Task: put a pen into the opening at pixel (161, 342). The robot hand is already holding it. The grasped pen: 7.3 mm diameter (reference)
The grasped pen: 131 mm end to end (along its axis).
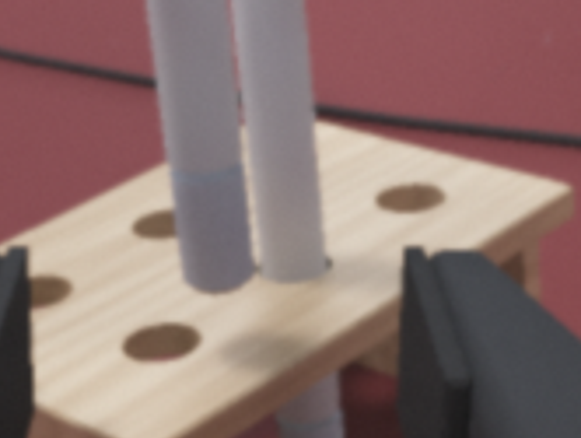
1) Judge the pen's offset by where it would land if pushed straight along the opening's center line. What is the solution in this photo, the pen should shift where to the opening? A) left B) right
A

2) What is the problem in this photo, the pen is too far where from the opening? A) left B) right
B

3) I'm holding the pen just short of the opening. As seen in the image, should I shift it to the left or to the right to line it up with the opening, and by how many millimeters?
To the left, 6.6 mm

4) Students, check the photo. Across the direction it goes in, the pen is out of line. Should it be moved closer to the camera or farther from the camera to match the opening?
Farther
